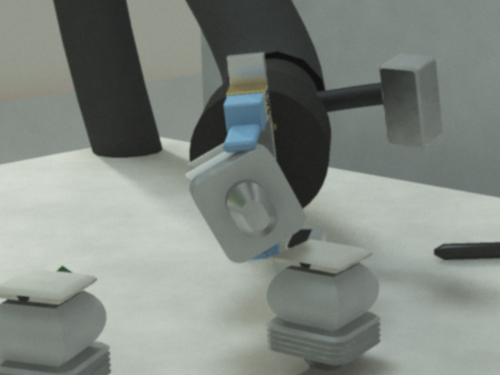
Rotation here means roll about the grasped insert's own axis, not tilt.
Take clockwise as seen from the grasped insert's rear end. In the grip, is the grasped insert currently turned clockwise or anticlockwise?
clockwise
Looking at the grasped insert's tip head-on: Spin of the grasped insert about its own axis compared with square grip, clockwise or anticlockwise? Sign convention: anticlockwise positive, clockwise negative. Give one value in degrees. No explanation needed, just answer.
21
